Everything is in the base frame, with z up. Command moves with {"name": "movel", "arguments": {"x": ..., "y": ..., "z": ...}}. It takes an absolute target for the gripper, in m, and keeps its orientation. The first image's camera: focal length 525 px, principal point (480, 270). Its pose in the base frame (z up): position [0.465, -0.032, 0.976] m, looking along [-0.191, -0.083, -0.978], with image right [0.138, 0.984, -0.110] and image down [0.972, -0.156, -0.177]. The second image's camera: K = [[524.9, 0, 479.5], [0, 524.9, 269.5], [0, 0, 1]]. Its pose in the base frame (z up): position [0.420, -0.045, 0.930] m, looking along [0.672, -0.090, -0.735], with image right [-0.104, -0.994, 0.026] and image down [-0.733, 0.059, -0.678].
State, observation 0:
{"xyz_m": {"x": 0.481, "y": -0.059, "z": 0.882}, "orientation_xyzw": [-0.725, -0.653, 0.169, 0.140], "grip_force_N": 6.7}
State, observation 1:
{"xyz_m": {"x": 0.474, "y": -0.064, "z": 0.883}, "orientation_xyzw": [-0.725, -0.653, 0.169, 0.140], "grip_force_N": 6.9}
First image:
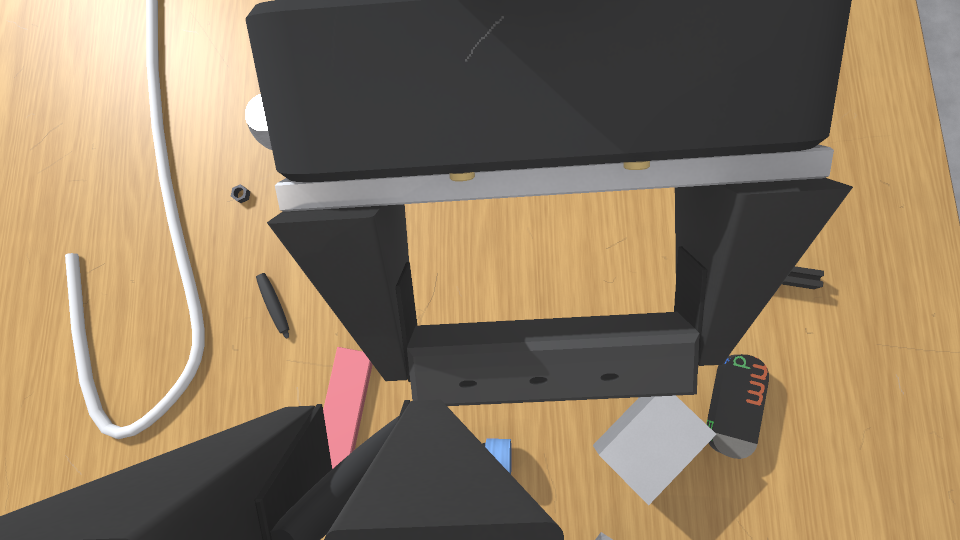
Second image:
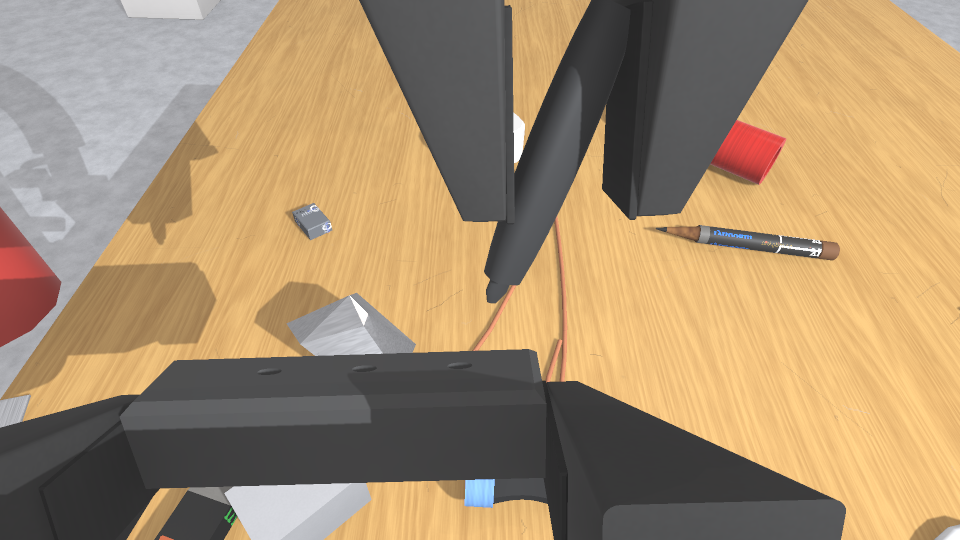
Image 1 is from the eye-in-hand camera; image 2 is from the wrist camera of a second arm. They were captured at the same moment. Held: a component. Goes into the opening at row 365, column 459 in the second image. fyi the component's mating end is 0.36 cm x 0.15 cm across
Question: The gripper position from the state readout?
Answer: {"x": 0.474, "y": -0.064, "z": 0.883}
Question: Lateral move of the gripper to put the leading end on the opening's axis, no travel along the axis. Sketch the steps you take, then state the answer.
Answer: Now at {"x": 0.474, "y": -0.064, "z": 0.883}
Move by {"x": 0.003, "y": 0.005, "z": -0.001}
x: 0.474 + 0.003 = 0.477
y: -0.064 + 0.005 = -0.059
z: 0.883 - 0.001 = 0.882
Answer: {"name": "movel", "arguments": {"x": 0.477, "y": -0.059, "z": 0.882}}
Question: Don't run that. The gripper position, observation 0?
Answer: {"x": 0.481, "y": -0.059, "z": 0.882}
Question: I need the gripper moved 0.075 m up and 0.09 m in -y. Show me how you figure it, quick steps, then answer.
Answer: Now at {"x": 0.474, "y": -0.064, "z": 0.883}
Move by {"x": 0.000, "y": -0.090, "z": 0.075}
x: 0.474 + 0.000 = 0.474
y: -0.064 - 0.090 = -0.154
z: 0.883 + 0.075 = 0.958
Answer: {"name": "movel", "arguments": {"x": 0.474, "y": -0.154, "z": 0.958}}
